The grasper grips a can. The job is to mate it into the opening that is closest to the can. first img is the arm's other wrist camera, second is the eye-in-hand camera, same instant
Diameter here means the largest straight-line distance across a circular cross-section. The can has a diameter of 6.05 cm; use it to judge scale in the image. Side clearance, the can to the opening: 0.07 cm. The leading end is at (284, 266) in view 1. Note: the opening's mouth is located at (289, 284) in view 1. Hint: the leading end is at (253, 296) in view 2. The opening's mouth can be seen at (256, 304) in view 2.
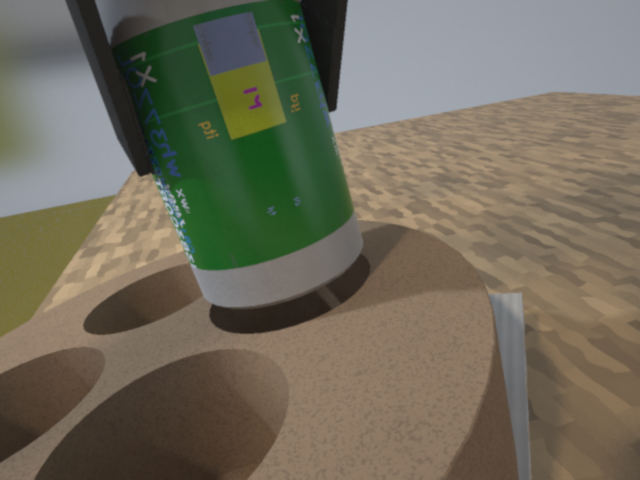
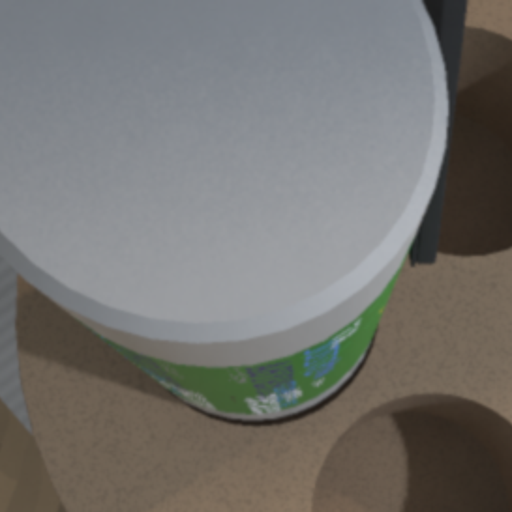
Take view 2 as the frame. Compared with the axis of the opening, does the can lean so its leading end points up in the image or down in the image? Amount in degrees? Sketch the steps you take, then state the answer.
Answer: Leading end at (253, 296)
50 mm back along its center line: (235, 227)
If it were straight, that would be at (233, 228)
The difference has a component of 0.6 px up in the image
At about 5.45 px/mm, that's 0.6 / 5.45 = 0.1 mm
Its rear end leans asin(0.1 / 50) = 0° that way
So: 0 deg
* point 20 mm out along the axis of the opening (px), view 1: (273, 236)
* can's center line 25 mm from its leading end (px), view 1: (262, 203)
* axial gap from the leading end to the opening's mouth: 7.6 mm
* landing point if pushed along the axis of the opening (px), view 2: (255, 303)
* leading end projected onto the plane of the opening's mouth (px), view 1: (290, 284)
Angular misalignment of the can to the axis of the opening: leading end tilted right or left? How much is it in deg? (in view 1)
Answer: 0 deg
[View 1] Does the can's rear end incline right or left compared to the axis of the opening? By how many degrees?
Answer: 0 deg
